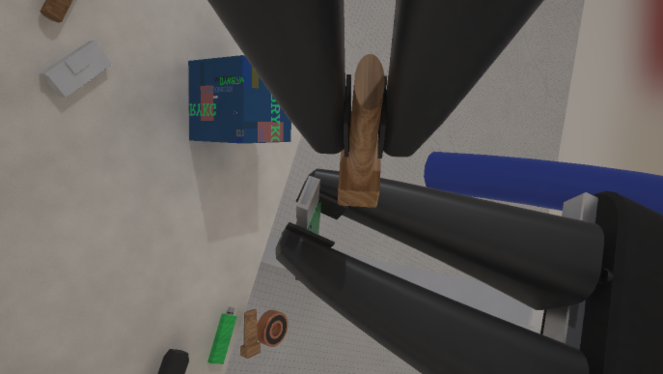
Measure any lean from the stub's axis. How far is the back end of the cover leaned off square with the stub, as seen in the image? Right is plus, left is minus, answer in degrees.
-3°
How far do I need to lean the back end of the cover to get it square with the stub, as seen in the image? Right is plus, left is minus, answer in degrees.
3°
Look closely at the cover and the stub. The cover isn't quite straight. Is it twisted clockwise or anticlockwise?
anticlockwise
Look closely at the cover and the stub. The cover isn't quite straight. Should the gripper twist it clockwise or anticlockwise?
clockwise
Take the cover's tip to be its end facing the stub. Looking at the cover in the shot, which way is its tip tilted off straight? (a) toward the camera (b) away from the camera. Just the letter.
a
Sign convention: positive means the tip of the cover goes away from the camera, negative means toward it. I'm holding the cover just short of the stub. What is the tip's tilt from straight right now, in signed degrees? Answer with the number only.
-4
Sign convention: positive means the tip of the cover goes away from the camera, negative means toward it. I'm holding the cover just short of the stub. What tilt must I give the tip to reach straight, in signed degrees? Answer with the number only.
4
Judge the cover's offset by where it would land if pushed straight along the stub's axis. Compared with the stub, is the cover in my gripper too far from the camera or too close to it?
It's too far from the camera.
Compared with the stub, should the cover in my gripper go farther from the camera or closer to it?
It should go closer to the camera.
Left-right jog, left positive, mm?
12.8 mm
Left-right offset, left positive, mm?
-12.8 mm
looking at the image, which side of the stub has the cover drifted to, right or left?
right
